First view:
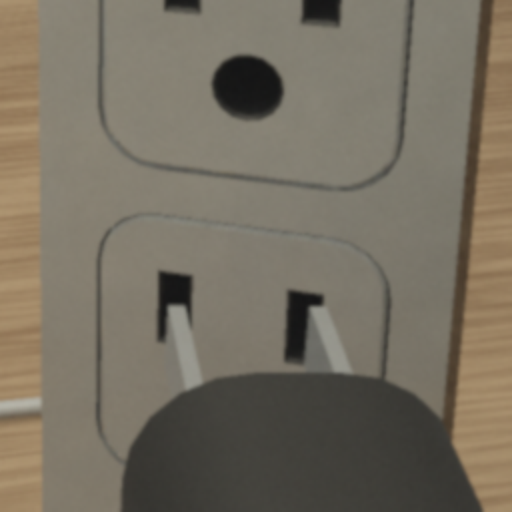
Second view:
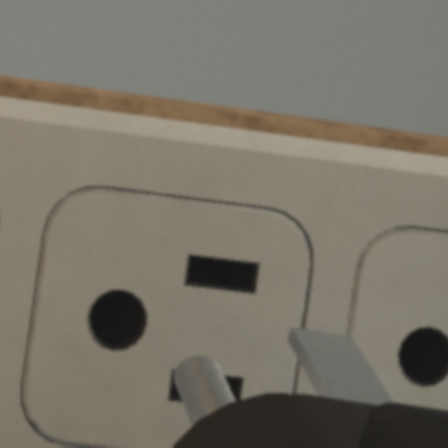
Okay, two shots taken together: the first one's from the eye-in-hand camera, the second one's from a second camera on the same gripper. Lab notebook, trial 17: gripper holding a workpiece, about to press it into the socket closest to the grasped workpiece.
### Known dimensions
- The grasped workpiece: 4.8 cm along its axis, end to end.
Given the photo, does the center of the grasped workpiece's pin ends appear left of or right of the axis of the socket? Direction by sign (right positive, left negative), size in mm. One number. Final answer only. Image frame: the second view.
+5.0
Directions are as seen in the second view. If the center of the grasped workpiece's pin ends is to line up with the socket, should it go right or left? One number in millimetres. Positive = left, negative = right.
+5.0
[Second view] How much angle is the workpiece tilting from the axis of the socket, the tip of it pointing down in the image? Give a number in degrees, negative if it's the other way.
-18
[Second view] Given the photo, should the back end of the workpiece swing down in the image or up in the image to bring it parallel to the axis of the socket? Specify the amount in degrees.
Up, 18°
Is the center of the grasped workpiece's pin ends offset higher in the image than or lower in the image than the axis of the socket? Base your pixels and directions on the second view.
Lower
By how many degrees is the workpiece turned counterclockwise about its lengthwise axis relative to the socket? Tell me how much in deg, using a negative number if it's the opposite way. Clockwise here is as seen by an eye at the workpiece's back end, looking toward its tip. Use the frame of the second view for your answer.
-2
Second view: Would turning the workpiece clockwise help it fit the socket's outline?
No.
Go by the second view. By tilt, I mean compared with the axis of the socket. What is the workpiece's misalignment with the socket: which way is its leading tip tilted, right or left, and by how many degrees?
Right, 4 degrees
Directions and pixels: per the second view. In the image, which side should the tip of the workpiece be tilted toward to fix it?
Left
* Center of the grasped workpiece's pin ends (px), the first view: (240, 381)
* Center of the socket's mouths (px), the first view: (236, 363)
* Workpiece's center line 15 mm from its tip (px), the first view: (271, 493)
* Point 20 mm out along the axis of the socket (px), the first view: (201, 491)
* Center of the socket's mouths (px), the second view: (169, 326)
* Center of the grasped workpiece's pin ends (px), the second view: (251, 380)
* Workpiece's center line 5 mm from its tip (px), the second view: (267, 412)
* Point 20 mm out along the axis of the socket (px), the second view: (239, 388)
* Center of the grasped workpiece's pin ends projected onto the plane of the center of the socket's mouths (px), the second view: (213, 348)
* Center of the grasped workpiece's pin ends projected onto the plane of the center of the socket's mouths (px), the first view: (257, 319)
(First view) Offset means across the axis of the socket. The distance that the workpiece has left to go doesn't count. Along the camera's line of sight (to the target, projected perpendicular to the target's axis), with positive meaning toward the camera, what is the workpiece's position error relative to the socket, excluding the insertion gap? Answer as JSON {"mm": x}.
{"mm": 5.6}
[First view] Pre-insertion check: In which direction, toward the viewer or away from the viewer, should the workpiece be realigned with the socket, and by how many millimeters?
Away from the viewer, 5.6 mm
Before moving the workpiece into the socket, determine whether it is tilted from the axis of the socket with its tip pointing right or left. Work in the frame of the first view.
Left
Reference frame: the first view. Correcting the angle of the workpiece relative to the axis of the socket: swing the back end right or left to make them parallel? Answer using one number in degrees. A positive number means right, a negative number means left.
-18
